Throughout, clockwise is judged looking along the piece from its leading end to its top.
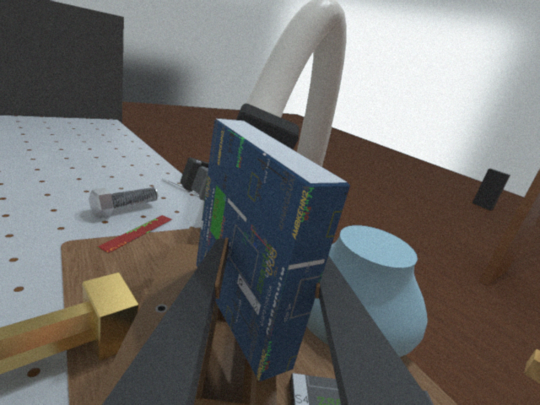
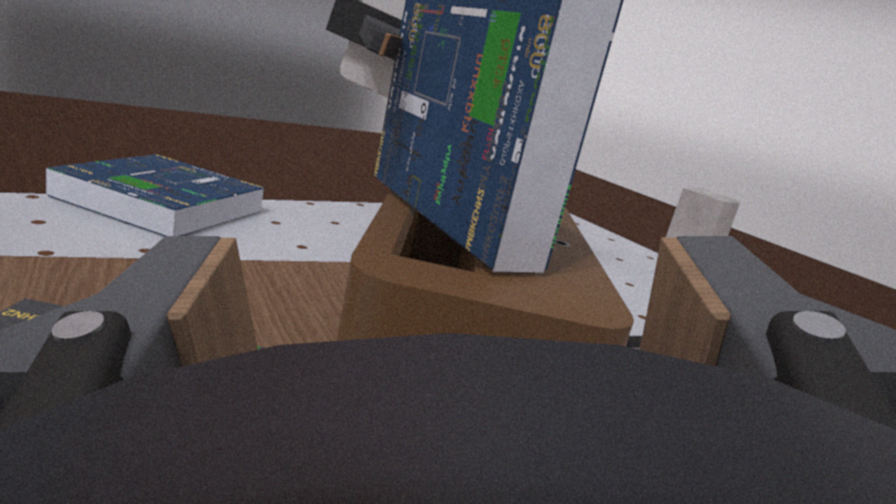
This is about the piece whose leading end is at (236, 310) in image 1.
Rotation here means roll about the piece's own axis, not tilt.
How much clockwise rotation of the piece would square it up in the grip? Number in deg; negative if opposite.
-29
